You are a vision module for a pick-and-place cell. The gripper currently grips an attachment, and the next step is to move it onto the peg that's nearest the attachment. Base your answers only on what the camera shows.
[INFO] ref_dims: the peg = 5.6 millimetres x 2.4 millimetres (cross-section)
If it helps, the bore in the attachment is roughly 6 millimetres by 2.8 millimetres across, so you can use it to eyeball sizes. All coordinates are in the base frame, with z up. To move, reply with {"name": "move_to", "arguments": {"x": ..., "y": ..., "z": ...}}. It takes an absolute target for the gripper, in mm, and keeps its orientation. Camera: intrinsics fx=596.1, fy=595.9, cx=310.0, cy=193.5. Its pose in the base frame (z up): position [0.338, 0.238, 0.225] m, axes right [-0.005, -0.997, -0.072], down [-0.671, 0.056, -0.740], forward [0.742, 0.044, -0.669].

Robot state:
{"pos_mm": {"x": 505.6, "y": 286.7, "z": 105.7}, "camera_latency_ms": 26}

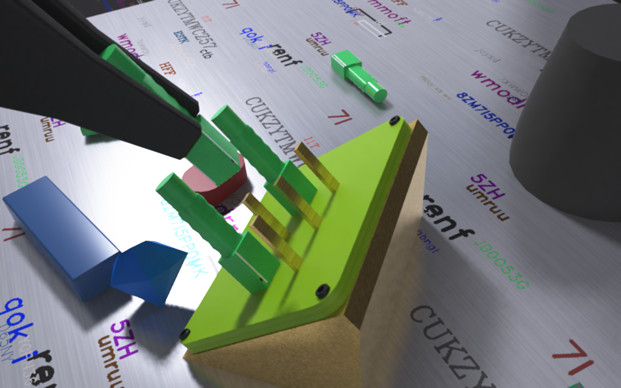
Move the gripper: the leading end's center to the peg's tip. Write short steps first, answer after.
Now at {"x": 505.6, "y": 286.7, "z": 105.7}
Move by {"x": -8.8, "y": -7.5, "z": -19.3}
x: 505.6 - 8.8 = 496.8
y: 286.7 - 7.5 = 279.2
z: 105.7 - 19.3 = 86.4
Final answer: {"name": "move_to", "arguments": {"x": 496.8, "y": 279.2, "z": 86.4}}
